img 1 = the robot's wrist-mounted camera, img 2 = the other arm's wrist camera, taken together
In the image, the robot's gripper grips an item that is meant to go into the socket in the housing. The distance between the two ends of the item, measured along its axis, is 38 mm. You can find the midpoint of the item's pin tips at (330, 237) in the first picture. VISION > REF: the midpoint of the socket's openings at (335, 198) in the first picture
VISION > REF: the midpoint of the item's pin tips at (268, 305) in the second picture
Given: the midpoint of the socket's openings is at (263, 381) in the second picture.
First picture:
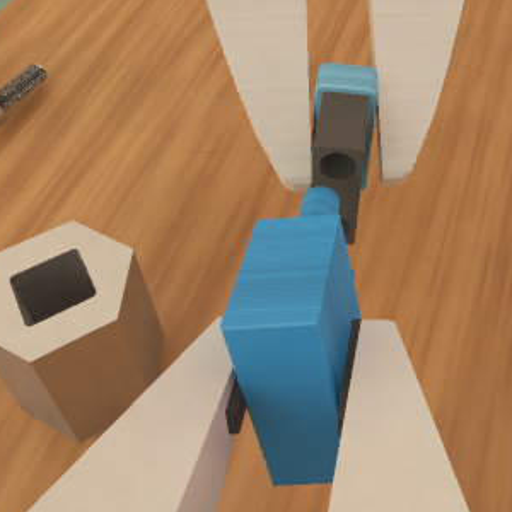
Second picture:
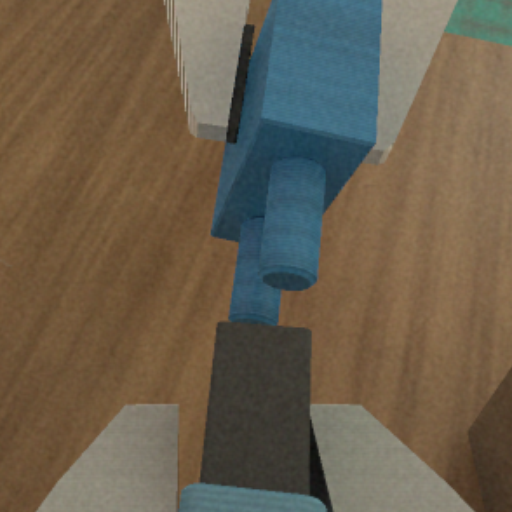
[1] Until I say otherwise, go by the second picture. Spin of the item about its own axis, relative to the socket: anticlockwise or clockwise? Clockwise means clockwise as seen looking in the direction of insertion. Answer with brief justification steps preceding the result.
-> Across its tip, its midline runs from (242, 300) to (293, 311)
Matched to the socket, that would run from (242, 302) to (294, 309)
So it's rolled about 14° anticlockwise
=> anticlockwise

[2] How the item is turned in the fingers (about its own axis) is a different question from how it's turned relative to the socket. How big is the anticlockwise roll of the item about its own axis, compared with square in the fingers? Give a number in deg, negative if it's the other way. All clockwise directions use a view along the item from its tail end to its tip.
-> 7

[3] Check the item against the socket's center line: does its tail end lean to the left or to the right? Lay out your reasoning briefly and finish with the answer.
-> Tip at (268, 305)
30 mm back along its center line: (290, 107)
If it were straight, that would be at (279, 128)
The difference has a component of 10.4 px to the right
At about 6.82 px/mm, that's 10.4 / 6.82 = 1.5 mm
Its tail end leans asin(1.5 / 30) = 3° that way, so its tip points to the left
=> right

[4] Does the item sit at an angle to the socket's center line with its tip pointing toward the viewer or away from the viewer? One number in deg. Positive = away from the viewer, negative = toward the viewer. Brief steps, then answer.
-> Tip at (268, 305)
30 mm back along its center line: (290, 107)
If it were straight, that would be at (279, 128)
The difference has a component of 23.4 px toward the viewer
At about 4.66 px/mm, that's 23.4 / 4.66 = 5.0 mm
Its tail end leans asin(5.0 / 30) = 10° that way, so its tip points away from the viewer
=> 10

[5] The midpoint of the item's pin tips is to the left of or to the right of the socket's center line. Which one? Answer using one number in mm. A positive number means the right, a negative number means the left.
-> 0.0

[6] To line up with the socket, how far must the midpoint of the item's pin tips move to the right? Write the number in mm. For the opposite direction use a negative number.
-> 0.0
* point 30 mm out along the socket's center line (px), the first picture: (318, 331)
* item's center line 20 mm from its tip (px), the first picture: (313, 316)
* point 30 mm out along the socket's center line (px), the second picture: (275, 179)
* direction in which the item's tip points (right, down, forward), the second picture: [-0.17, 0.85, -0.51]
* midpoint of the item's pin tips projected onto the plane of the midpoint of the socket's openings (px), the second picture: (263, 381)
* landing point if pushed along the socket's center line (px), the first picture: (334, 198)
